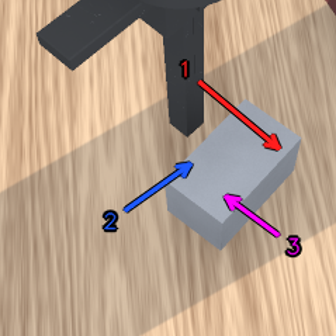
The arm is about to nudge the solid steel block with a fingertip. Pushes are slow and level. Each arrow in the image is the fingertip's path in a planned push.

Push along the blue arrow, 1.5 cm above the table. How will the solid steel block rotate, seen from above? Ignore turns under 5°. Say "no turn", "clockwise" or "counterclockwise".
no turn
